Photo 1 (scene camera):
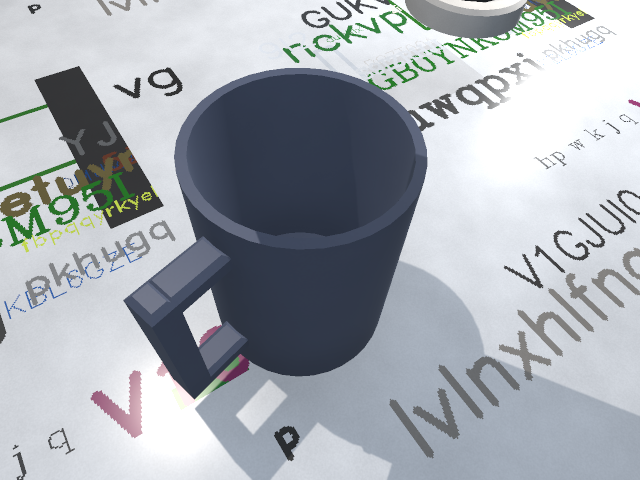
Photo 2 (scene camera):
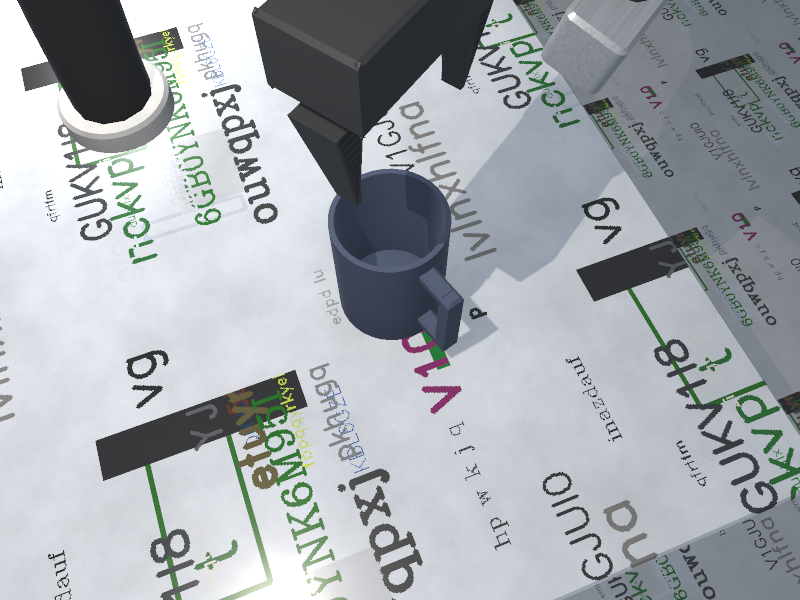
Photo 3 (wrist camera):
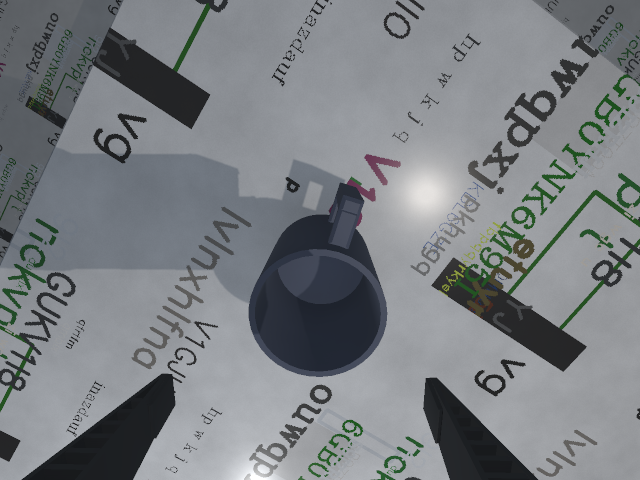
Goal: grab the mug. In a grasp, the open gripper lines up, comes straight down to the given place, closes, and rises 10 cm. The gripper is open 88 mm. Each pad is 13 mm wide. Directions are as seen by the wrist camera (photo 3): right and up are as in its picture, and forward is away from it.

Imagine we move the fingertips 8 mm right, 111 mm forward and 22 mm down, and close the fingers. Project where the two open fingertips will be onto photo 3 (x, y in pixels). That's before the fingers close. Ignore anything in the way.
(252, 357) and (390, 359)

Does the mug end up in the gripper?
No
